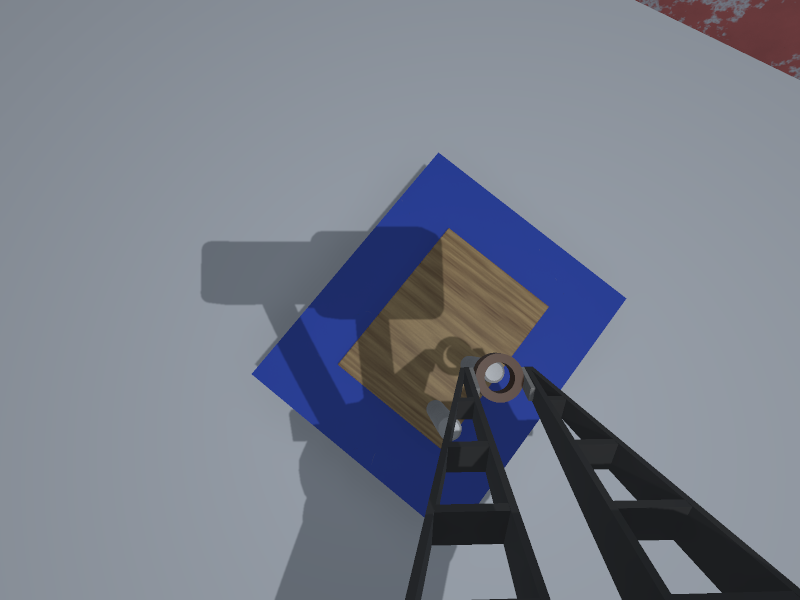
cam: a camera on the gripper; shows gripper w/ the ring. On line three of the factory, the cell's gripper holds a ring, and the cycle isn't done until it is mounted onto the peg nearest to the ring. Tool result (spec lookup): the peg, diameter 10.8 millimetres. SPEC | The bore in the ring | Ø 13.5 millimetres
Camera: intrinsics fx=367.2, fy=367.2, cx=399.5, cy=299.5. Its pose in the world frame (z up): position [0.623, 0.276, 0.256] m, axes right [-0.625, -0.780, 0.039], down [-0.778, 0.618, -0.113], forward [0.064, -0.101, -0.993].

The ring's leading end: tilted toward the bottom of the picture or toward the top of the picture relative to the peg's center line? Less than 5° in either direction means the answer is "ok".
ok
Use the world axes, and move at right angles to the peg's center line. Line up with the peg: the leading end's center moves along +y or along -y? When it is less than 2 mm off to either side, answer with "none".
none
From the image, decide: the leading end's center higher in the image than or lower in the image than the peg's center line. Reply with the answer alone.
lower
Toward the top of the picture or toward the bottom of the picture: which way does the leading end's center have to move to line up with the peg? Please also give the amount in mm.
1.7 mm up
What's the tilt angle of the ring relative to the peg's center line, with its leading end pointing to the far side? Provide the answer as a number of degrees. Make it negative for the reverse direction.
1
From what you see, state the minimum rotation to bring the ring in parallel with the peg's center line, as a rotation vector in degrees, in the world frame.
[1, 0, 0]
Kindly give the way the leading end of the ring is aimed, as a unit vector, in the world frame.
[0.00, -0.02, -1.00]
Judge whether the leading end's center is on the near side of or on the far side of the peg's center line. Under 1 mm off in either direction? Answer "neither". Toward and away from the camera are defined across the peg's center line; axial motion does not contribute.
neither
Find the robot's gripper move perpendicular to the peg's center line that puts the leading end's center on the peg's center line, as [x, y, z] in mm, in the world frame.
[1.5, -1.1, 0.0]
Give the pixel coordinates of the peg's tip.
[493, 371]
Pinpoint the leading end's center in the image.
[495, 375]
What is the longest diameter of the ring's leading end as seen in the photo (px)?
47
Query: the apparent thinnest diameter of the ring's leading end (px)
46
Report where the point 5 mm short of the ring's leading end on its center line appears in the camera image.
[498, 377]
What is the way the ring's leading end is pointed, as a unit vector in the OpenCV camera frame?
[-0.02, 0.09, 1.00]
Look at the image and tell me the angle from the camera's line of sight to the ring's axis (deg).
17
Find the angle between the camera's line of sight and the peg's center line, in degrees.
17
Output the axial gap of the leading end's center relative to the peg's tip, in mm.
1.5
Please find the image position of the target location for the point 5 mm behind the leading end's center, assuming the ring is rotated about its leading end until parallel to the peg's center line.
[498, 377]
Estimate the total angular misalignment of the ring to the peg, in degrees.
1
